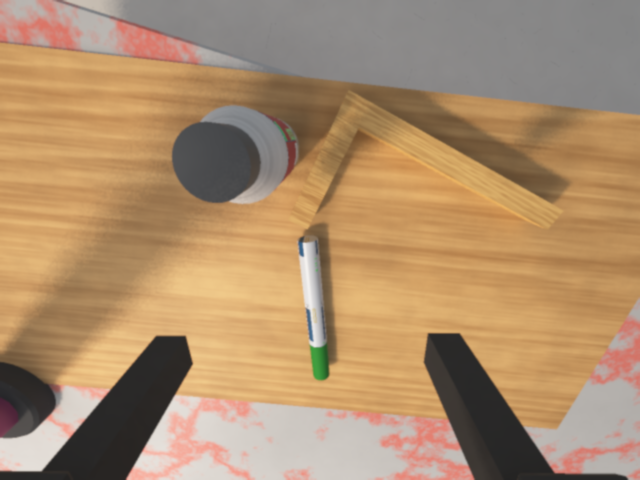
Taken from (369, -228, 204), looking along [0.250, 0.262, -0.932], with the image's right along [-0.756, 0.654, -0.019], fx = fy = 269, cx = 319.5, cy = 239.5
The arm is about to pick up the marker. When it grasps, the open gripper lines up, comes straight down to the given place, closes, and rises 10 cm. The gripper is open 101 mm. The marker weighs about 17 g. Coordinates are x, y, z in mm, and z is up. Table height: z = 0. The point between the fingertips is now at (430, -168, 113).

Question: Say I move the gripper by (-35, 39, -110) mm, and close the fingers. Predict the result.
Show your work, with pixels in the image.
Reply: Open fingertips: (317, 257) and (441, 255)
Their height above the table: 3 mm
Way in: a finger hits the marker at (309, 271).
Answer: A finger hits the marker on the way in.

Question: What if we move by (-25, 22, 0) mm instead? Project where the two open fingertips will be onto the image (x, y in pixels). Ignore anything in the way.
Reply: (266, 349) and (502, 347)

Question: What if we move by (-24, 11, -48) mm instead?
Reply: (269, 279) and (442, 276)
